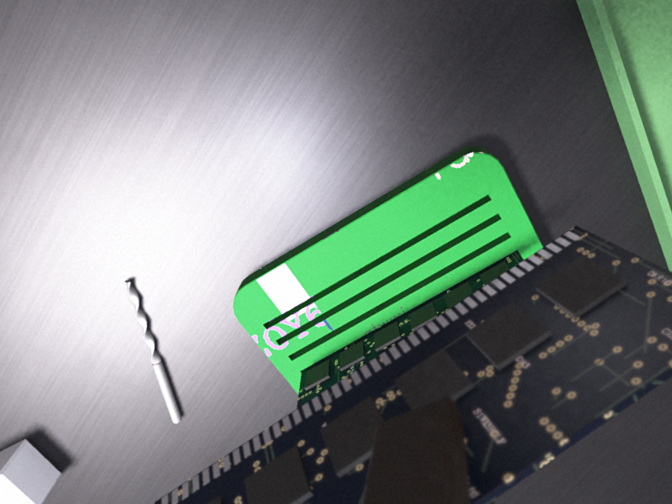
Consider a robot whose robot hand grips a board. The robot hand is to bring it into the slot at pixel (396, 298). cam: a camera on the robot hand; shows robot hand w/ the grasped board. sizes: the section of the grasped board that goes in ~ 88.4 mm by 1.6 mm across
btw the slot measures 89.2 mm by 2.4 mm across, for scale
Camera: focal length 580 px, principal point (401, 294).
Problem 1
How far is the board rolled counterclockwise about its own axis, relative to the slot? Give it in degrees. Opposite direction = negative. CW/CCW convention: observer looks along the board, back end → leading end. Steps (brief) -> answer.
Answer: Across its leading end, its midline runs from (168, 496) to (567, 234)
Matched to the slot, that would run from (176, 503) to (563, 225)
So it's rolled about 3° clockwise
Answer: -3
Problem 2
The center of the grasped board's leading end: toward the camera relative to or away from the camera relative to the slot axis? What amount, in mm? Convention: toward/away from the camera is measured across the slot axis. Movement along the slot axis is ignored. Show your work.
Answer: Leading end at (374, 361), slot at (396, 298)
Gap along the axis ≈ 94.1 mm
Pushed straight in, it lands at (361, 209)
Its miss has a component of 92.5 px toward the camera
Scale that way ≈ 2.78 px/mm
Offset = 92.5 / 2.78 = 33.3 mm
Answer: toward, 33.3 mm
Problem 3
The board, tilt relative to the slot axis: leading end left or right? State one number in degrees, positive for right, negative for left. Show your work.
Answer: Leading end at (374, 361)
10 mm back along its center line: (393, 391)
If it were straight, that would be at (377, 393)
The difference has a component of 15.7 px right
At about 6.17 px/mm, that's 15.7 / 6.17 = 2.5 mm
Its back end leans asin(2.5 / 10) = 14° that way, so its leading end points left
Answer: -14
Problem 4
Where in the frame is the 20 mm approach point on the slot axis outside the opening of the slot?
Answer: (401, 325)
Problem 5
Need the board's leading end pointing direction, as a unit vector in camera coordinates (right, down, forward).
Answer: [-0.34, -0.39, 0.86]
